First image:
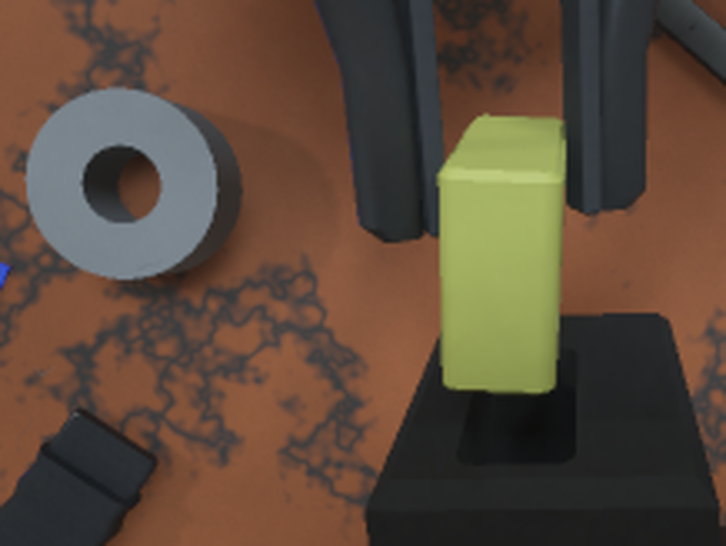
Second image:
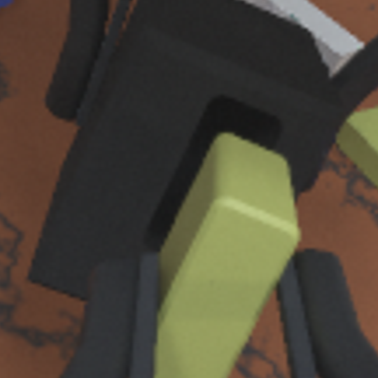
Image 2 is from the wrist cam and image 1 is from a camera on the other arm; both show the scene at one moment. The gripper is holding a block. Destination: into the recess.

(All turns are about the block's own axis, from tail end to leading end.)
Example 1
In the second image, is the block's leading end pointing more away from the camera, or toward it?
Away
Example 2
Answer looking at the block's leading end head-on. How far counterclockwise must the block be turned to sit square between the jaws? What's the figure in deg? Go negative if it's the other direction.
-26
